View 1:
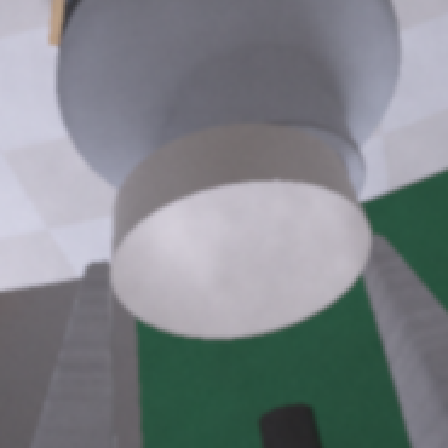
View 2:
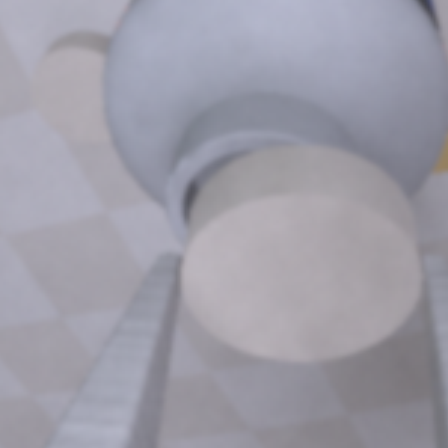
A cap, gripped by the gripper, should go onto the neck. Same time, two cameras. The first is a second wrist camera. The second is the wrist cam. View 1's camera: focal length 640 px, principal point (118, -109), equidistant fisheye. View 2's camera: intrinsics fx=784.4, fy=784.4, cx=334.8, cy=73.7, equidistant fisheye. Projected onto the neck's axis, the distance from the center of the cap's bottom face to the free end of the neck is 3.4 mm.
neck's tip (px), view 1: (268, 201)
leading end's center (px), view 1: (233, 212)
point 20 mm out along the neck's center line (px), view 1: (292, 288)
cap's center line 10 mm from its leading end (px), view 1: (240, 256)
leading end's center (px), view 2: (301, 234)
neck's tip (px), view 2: (263, 215)
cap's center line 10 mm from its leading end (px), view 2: (301, 273)
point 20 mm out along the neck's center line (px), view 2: (254, 293)
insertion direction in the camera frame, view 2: [0.00, -0.50, 0.86]
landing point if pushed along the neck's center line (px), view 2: (301, 222)
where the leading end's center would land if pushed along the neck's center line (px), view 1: (230, 198)
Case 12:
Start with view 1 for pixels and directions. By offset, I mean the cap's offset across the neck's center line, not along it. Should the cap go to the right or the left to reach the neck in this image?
The right
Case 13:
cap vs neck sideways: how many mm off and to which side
6 mm, left
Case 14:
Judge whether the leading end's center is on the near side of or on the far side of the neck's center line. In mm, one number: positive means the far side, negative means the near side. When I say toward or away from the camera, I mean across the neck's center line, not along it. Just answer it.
-3
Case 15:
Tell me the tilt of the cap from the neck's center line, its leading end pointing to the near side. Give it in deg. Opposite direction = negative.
-1
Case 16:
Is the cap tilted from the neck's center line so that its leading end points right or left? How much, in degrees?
right, 2°
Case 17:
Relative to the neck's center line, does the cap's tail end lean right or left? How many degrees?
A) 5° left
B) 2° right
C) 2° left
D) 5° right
C
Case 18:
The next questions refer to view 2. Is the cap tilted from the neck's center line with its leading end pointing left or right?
left
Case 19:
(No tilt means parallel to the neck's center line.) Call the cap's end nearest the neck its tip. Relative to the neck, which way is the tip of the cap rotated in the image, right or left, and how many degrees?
Left, 2 degrees
